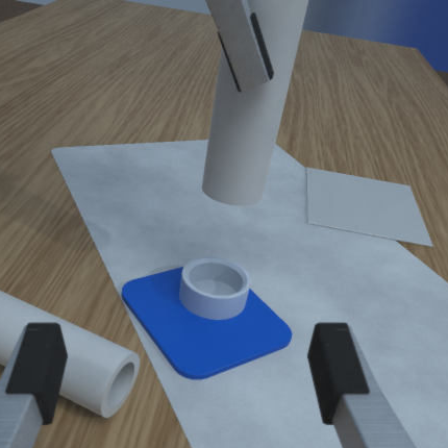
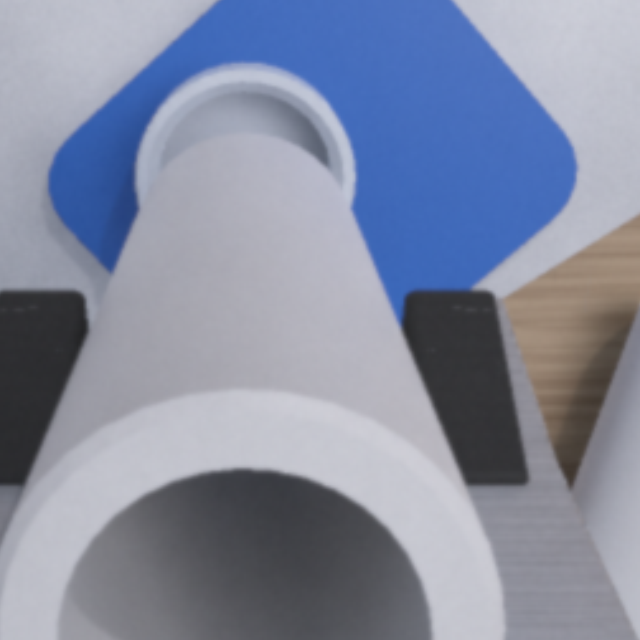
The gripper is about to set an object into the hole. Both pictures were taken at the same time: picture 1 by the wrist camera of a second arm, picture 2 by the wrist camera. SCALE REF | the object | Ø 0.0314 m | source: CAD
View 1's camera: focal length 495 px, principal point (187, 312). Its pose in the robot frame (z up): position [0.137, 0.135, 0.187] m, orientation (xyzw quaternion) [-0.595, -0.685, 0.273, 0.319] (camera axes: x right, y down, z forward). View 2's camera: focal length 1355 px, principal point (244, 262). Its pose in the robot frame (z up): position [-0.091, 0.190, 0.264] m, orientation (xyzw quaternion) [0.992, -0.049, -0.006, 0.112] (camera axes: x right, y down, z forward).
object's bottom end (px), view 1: (232, 190)
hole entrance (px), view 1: (216, 275)
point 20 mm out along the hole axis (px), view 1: (221, 246)
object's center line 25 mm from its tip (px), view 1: (241, 142)
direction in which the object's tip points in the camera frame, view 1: [-0.11, 0.75, 0.65]
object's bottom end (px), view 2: (245, 241)
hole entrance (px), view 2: (245, 180)
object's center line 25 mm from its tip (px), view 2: (245, 283)
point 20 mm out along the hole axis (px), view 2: (245, 199)
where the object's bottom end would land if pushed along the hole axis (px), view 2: (245, 180)
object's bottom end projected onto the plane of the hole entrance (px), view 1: (216, 275)
